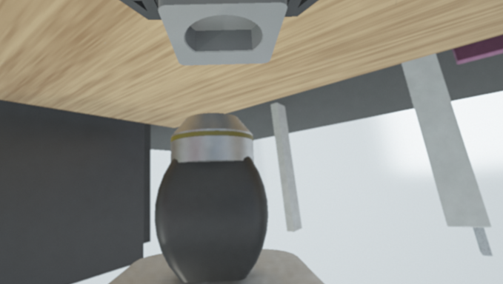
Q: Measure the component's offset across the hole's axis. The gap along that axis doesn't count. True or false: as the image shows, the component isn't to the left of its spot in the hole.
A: False
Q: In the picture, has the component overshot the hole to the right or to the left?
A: It has overshot to the left.
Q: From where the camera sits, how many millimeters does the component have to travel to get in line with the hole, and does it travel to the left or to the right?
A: 3.0 mm, to the right
